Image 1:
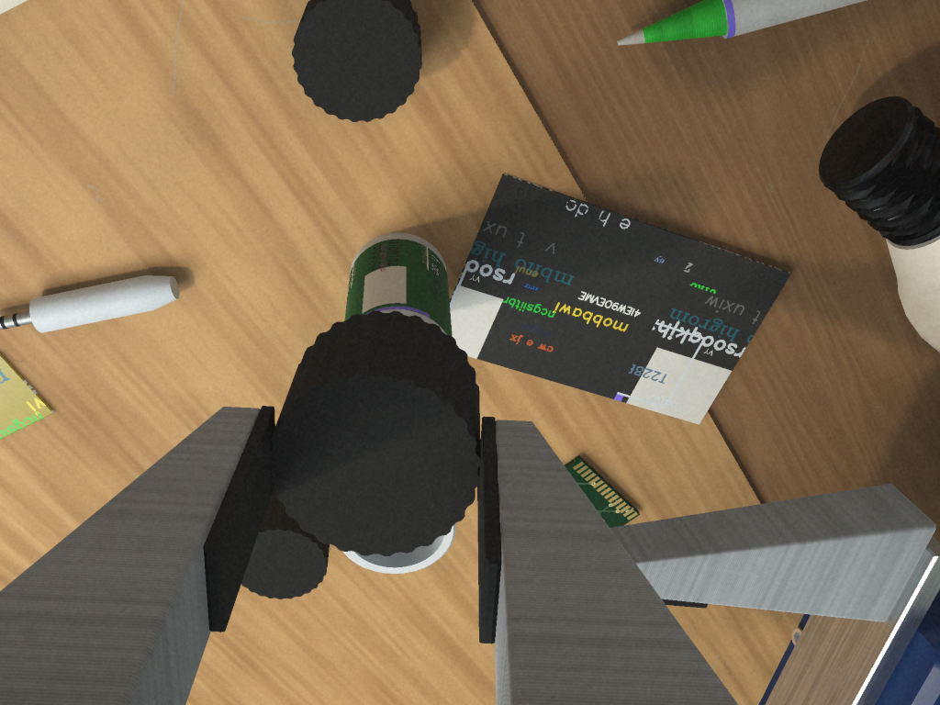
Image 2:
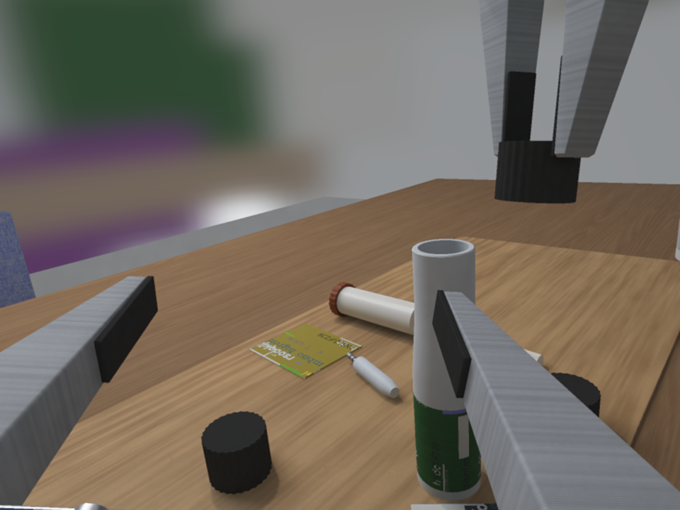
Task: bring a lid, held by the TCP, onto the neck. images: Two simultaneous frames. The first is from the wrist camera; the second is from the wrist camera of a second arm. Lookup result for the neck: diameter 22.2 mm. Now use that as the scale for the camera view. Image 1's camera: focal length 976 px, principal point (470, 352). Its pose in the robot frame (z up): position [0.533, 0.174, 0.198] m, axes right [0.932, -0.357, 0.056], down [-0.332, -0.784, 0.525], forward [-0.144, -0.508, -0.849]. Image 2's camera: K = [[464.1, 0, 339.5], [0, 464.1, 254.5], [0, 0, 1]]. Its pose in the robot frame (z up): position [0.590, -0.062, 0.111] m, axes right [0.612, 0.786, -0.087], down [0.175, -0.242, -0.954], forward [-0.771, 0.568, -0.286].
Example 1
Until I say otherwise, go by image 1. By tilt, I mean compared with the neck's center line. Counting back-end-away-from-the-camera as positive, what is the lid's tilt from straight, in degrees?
-7 degrees

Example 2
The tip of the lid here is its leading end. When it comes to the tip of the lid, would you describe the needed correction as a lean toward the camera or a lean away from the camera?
Toward

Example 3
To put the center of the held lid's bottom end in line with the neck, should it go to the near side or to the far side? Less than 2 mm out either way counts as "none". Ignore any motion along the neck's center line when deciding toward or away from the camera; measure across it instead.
Far side

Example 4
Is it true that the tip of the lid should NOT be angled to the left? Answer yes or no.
no

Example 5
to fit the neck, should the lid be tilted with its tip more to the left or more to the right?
left

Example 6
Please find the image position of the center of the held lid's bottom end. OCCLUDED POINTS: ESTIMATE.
(386, 396)

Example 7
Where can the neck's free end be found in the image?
(395, 530)

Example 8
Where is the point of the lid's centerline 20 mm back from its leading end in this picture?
(375, 465)

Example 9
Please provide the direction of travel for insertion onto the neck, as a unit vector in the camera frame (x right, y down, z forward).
[-0.06, -0.53, 0.85]

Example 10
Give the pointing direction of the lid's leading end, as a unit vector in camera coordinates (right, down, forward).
[0.00, -0.42, 0.91]

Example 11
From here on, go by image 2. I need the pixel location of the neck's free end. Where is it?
(443, 246)

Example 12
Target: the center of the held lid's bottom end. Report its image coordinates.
(533, 200)

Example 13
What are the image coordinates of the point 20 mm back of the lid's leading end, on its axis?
(539, 145)

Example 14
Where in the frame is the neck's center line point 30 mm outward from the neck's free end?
(441, 162)

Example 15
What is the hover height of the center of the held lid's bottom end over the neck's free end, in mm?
12.0 mm

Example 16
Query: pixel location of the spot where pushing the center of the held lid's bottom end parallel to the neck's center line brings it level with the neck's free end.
(532, 231)

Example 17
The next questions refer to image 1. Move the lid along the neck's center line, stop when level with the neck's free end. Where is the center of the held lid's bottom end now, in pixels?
(388, 354)

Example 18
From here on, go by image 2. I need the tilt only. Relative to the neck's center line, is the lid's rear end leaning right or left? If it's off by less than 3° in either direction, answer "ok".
Right

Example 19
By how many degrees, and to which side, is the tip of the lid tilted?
4° to the left
